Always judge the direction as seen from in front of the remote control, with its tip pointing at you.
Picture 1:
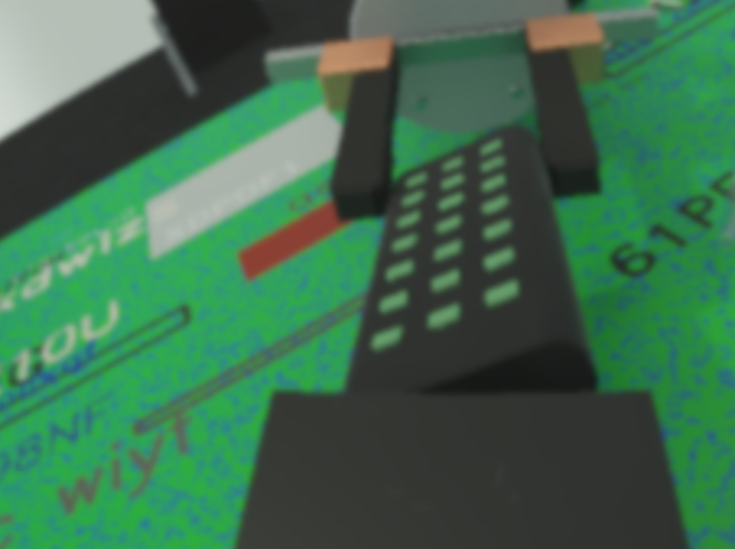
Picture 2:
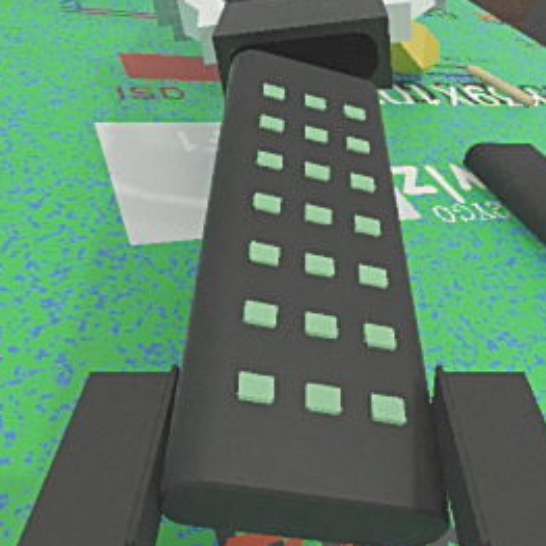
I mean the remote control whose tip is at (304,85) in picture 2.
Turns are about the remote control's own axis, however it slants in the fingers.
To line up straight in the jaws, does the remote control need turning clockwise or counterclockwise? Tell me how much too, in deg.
18.1° clockwise
